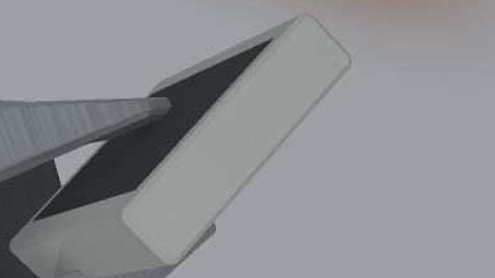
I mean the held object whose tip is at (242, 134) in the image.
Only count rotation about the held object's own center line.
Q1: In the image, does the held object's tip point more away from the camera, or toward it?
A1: toward
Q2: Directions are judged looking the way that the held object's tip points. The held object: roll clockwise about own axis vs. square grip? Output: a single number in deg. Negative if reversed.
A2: 28
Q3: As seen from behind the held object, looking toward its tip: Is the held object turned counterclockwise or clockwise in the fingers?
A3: clockwise
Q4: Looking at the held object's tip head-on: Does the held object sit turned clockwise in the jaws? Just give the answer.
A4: no
